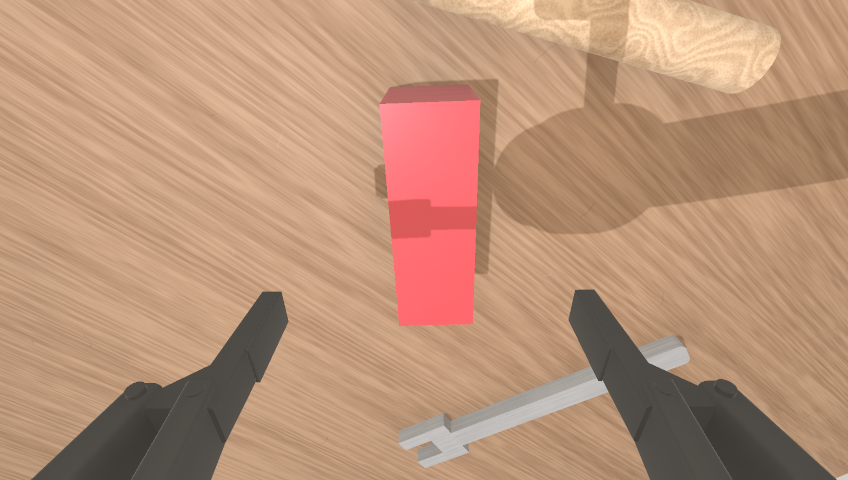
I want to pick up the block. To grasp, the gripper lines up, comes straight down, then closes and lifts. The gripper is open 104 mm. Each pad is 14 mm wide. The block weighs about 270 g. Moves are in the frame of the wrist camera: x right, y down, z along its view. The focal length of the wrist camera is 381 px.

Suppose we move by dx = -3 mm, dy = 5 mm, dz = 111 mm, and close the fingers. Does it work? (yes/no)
yes

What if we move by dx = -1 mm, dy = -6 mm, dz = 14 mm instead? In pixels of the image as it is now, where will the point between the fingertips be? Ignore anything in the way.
[424, 284]

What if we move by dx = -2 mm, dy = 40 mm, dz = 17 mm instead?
[423, 395]

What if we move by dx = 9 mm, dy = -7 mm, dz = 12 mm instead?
[451, 282]
